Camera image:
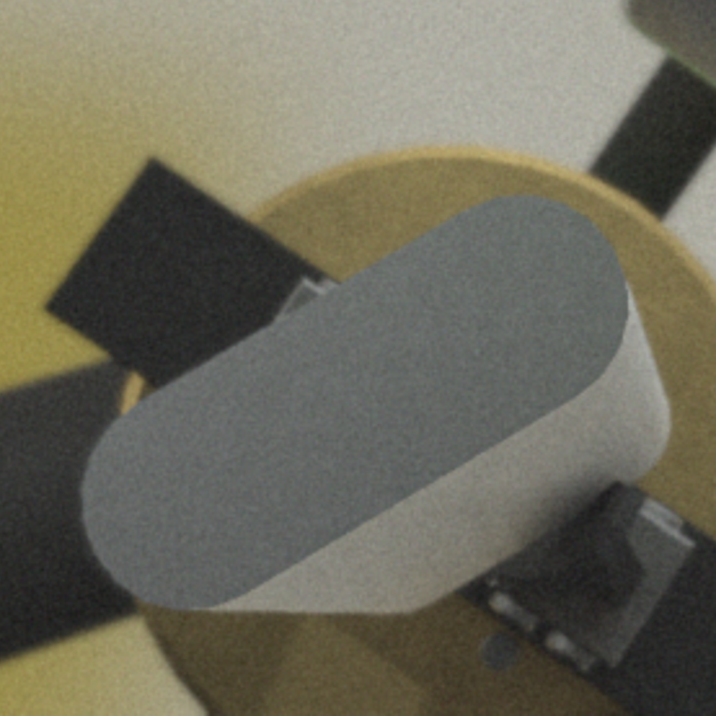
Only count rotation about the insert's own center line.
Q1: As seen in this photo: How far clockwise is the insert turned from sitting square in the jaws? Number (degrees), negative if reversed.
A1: 25.4
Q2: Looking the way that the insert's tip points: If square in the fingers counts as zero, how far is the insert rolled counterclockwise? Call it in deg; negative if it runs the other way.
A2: 25.4
